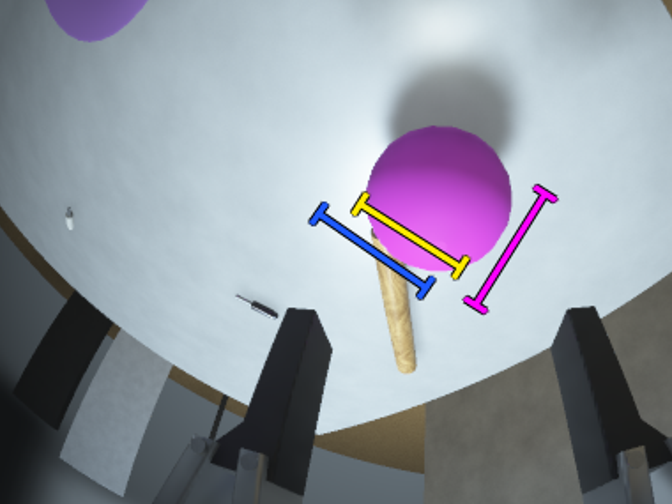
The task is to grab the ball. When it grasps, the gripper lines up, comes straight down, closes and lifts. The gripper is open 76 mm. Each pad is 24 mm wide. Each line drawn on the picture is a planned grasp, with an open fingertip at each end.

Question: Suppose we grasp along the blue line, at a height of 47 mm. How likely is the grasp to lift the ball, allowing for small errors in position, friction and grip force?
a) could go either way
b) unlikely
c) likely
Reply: b
